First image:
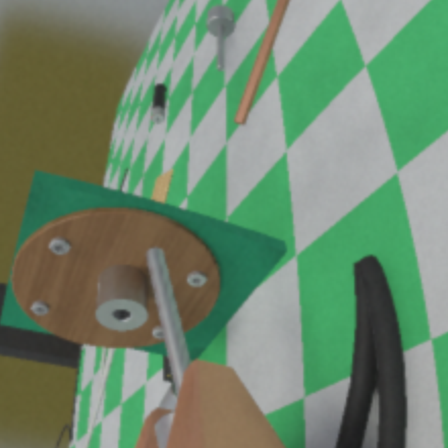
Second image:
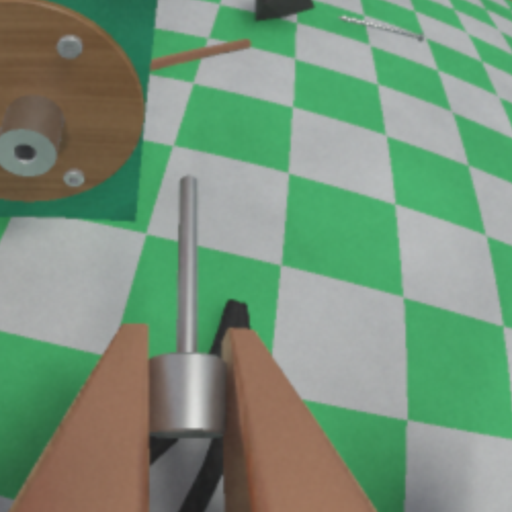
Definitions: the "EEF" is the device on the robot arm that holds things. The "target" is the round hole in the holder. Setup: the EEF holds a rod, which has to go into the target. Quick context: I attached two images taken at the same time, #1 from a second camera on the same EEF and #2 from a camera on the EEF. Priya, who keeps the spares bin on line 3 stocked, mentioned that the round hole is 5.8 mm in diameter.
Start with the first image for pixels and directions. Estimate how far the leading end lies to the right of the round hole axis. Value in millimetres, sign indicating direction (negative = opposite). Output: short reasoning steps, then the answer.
Leading end at (154, 251), round hole at (121, 315)
Gap along the axis ≈ 11.2 mm
Pushed straight in, it lands at (154, 221)
Its miss has a component of 29.9 px right
Scale that way ≈ 3.49 px/mm
Offset = 29.9 / 3.49 = 8.6 mm
=> 8.6

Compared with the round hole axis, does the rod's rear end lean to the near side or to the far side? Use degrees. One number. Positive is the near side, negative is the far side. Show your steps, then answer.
If it were straight, the rod would be seen about 46° from end-on
It's seen about 51° from end-on
Its rear end leans 51 - 46 = 5° to the far side, so its leading end points to the near side
=> -5

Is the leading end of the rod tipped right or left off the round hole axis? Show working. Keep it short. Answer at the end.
Leading end at (154, 251)
30 mm back along its center line: (179, 358)
If it were straight, that would be at (155, 355)
The difference has a component of 24.7 px right
At about 4.74 px/mm, that's 24.7 / 4.74 = 5.2 mm
Its rear end leans asin(5.2 / 30) = 10° that way, so its leading end points left
=> Left

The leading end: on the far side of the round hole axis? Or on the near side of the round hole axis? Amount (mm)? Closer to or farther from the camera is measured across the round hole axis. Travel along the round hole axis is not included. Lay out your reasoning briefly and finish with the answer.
The first image: leading end at (154, 251), round hole at (121, 315)
The second image: leading end at (188, 179), round hole at (24, 153)
Let g be the gap along the axis, d the offset away from the first image's camera, and s the offset to the right in the first image
s ≈ 8.6 mm
In the first image it looks -15.8 mm out along the axis: 0.8 g + 0.6 d - 0.02 s = -15.8
In the second image it looks 38.1 mm across the axis (right is positive): -0.81 d + 0.58 s = 38.1
Solving: g = 11.1 mm, d = -40.9 mm
=> Near side, 40.9 mm

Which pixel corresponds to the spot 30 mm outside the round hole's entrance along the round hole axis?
(119, 399)

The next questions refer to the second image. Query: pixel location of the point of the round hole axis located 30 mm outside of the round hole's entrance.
(2, 246)

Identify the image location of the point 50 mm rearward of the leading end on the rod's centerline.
(186, 391)

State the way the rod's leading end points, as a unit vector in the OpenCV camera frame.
[0.01, -0.95, 0.31]

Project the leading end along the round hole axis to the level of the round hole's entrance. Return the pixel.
(187, 147)
